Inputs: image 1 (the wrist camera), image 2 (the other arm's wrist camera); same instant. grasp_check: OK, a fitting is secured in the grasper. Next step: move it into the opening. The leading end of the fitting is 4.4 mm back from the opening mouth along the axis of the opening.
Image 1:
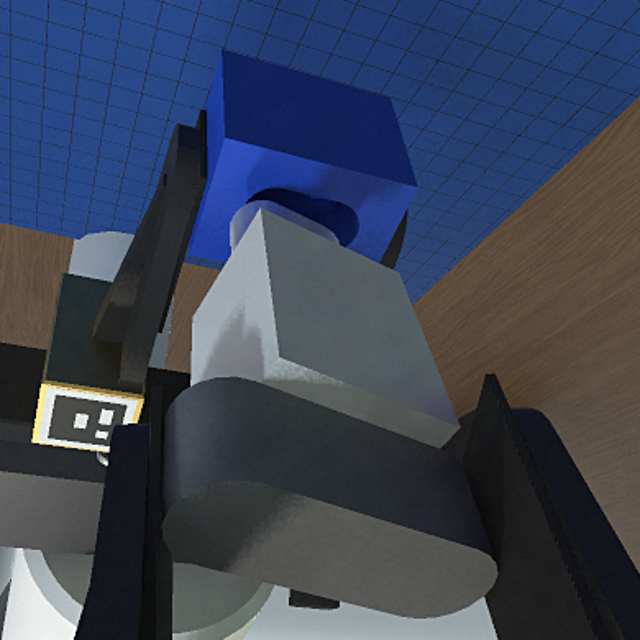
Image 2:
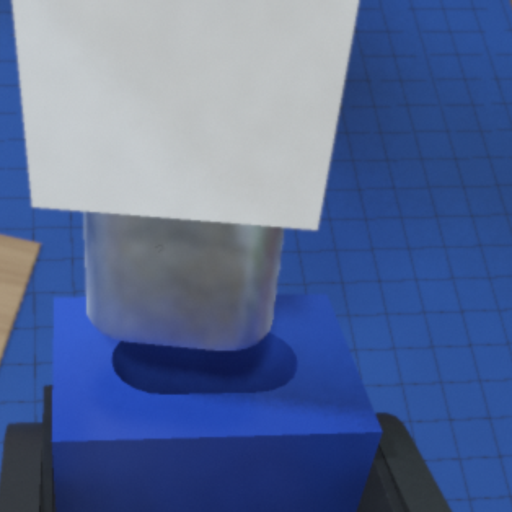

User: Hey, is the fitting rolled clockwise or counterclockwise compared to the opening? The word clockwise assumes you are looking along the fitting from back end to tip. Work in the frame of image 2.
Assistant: Clockwise
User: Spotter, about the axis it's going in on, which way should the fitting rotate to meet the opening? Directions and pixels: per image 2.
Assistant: Counterclockwise
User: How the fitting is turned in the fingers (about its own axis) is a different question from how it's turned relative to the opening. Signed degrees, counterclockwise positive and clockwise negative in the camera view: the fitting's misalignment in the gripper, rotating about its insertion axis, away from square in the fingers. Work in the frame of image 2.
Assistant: -28°
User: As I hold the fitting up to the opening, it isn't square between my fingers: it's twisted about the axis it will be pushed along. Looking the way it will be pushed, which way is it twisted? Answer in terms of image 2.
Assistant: Clockwise
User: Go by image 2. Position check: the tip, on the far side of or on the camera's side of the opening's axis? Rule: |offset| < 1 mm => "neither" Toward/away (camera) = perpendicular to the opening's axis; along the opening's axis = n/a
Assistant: neither
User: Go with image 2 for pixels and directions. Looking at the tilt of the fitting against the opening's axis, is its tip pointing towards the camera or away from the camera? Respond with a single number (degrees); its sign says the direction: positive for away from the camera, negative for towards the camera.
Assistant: -6
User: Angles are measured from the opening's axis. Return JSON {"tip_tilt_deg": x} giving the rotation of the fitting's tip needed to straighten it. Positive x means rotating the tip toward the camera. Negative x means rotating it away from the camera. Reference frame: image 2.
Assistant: {"tip_tilt_deg": -6}
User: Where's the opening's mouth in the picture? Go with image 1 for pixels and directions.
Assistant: (301, 221)
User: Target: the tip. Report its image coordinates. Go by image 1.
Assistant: (285, 236)
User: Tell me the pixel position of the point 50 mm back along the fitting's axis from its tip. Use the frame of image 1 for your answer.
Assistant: (335, 522)
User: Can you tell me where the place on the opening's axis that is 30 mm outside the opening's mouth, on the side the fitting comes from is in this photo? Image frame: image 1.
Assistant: (322, 375)
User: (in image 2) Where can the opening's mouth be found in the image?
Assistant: (205, 359)
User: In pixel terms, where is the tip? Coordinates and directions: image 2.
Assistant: (178, 321)
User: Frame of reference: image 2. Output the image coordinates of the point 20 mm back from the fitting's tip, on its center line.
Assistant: (189, 90)
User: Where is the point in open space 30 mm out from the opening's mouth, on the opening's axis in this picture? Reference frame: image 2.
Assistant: (242, 20)
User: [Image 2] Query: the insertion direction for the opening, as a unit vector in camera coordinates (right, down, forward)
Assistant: [-0.04, 0.74, 0.68]
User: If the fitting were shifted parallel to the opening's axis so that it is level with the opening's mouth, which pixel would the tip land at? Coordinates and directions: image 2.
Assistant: (175, 360)
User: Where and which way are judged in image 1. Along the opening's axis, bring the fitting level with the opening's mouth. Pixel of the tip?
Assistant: (283, 217)
